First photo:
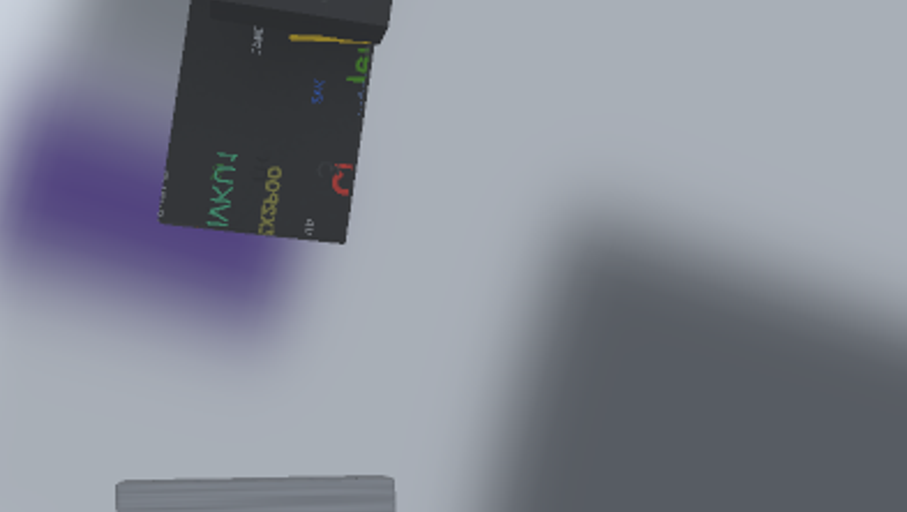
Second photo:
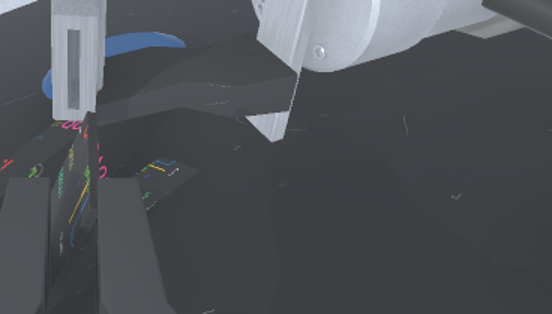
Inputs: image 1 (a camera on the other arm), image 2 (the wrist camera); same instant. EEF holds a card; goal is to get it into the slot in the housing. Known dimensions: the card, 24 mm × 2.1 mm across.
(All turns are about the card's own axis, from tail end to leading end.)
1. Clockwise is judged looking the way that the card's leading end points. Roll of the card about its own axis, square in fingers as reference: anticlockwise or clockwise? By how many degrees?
Clockwise, 20°
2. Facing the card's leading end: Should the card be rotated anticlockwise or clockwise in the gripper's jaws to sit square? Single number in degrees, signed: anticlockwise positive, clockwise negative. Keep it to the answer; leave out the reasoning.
-20
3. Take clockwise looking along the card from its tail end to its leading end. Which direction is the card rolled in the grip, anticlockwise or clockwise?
Clockwise
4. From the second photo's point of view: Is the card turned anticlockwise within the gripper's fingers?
No
